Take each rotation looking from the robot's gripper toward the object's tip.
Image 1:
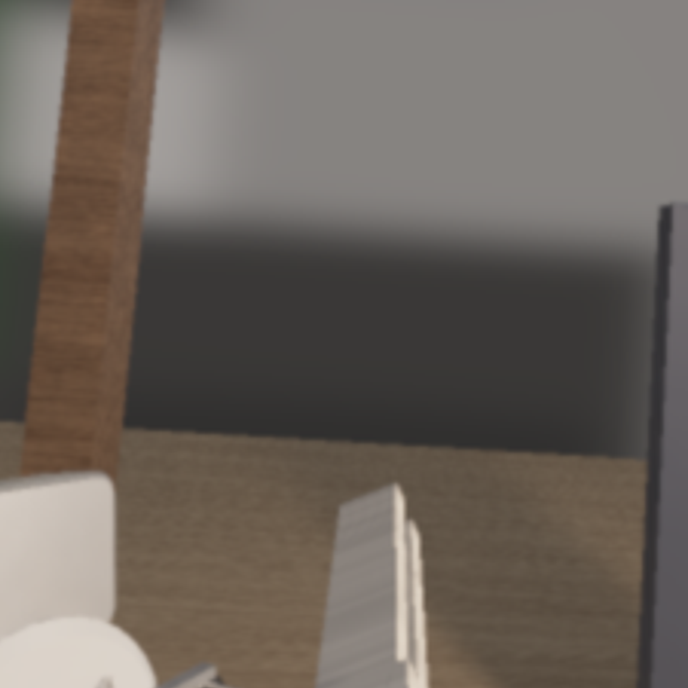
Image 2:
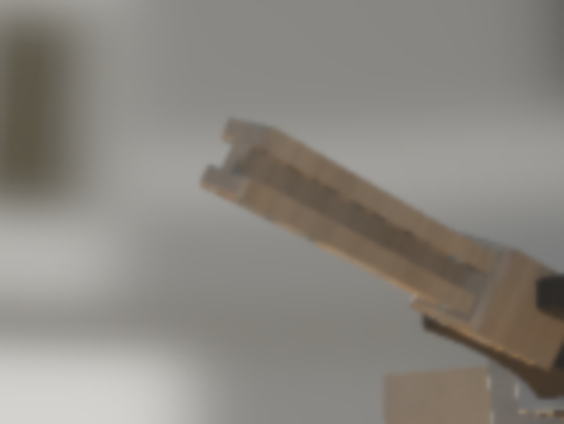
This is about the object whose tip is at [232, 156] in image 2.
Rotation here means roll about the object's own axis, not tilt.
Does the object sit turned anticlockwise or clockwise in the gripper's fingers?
anticlockwise

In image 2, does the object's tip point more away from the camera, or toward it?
toward

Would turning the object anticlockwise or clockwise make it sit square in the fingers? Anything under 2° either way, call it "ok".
clockwise
